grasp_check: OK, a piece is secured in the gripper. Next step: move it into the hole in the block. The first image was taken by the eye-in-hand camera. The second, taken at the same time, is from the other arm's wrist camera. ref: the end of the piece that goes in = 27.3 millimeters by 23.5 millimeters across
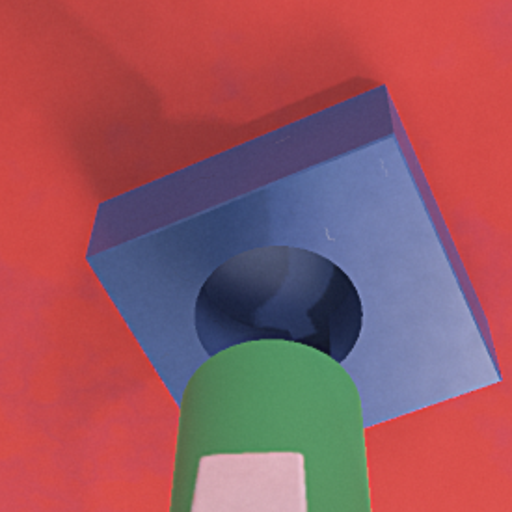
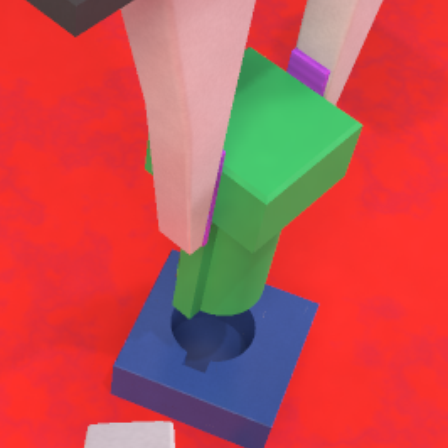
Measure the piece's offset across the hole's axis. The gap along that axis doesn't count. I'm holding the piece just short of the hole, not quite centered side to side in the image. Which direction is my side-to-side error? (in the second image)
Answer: Leftward.
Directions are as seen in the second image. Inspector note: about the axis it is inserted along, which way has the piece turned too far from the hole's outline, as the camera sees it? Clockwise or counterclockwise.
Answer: clockwise
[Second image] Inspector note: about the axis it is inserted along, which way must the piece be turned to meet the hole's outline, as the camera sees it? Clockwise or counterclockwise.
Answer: counterclockwise
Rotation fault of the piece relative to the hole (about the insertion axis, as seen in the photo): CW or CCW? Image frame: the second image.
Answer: CW
